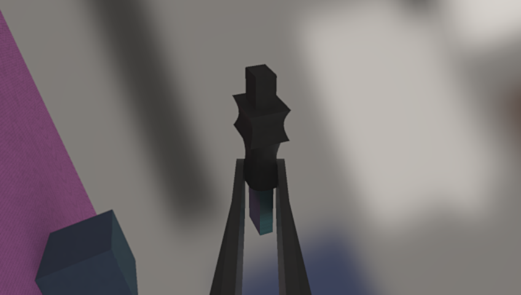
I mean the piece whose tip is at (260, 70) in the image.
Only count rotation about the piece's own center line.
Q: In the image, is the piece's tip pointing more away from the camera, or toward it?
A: Toward
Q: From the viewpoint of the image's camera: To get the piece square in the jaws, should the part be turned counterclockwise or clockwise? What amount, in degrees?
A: Clockwise, 22 degrees
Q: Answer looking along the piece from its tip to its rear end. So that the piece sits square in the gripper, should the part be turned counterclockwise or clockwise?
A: Clockwise
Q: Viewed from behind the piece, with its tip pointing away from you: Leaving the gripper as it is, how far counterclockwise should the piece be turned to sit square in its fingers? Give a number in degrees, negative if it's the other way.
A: 22
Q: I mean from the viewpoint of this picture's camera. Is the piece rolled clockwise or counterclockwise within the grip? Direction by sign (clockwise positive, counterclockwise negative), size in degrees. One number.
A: -22
